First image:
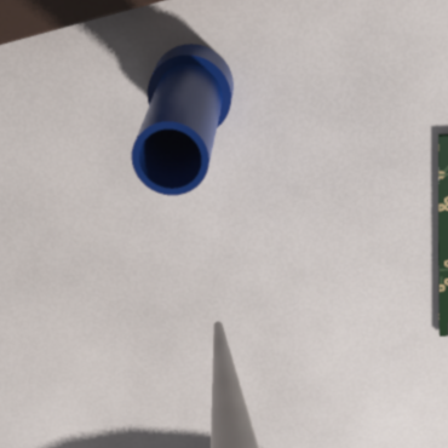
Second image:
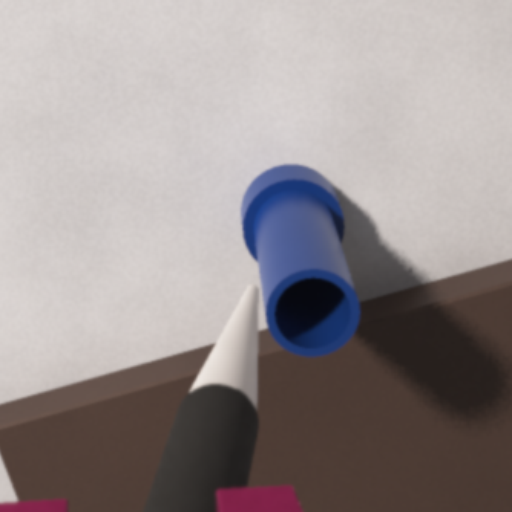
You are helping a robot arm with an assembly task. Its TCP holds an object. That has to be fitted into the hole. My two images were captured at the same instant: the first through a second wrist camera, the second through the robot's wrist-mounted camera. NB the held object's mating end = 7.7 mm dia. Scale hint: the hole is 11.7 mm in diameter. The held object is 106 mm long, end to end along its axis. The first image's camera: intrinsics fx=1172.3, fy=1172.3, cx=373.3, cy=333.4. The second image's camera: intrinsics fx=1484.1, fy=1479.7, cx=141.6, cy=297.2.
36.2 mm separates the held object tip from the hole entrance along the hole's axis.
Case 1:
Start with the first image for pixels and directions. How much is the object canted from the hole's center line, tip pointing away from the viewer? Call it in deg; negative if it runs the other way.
-1

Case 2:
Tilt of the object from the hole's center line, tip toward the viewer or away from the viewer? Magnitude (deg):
Toward, 1°

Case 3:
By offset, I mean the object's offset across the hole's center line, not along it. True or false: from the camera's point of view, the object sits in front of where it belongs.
False

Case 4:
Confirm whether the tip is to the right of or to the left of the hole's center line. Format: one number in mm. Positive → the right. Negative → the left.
14.1

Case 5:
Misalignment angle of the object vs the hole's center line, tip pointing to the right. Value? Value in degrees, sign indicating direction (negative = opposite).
-7

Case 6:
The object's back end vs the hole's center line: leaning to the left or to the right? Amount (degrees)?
Right, 7°
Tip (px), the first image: (218, 325)
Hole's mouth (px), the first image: (170, 159)
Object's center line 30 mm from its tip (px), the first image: (231, 423)
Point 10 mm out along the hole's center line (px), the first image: (165, 176)
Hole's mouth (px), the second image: (312, 313)
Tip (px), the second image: (252, 290)
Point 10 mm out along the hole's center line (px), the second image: (318, 337)
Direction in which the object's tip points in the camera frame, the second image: [0.15, -0.30, 0.94]
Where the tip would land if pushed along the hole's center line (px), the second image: (242, 209)
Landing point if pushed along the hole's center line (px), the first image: (229, 243)
